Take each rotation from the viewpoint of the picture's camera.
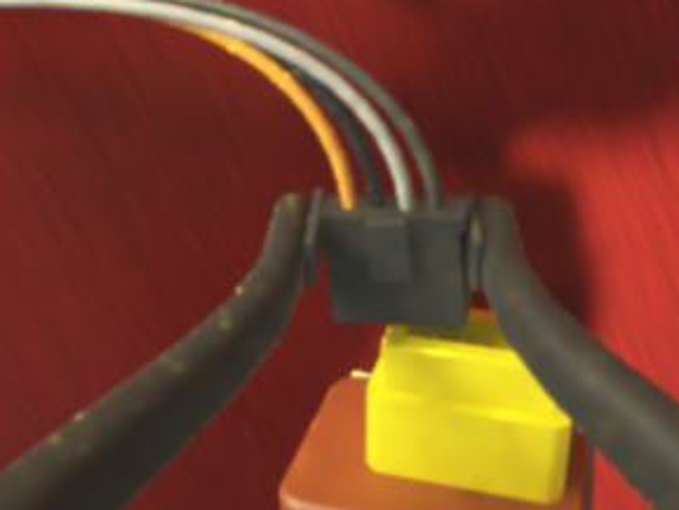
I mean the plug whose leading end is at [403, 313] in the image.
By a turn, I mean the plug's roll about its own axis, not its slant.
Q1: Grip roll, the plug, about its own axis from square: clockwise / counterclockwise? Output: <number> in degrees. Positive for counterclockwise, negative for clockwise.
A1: -13
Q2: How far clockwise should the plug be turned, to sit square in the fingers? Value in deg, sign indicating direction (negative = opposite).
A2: -13
